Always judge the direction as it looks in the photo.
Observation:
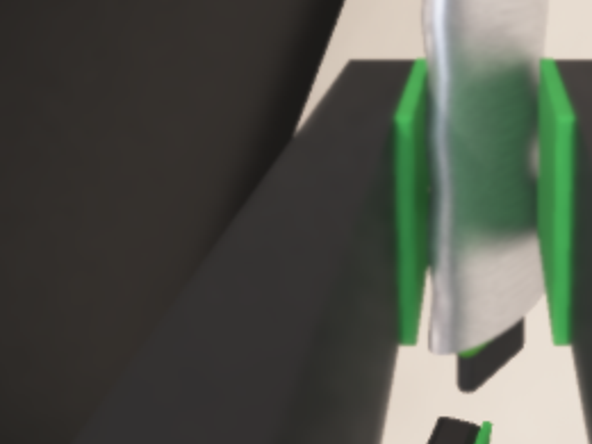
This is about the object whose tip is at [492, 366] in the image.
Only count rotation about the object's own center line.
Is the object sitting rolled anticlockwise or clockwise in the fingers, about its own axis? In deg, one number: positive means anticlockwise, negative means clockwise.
-31
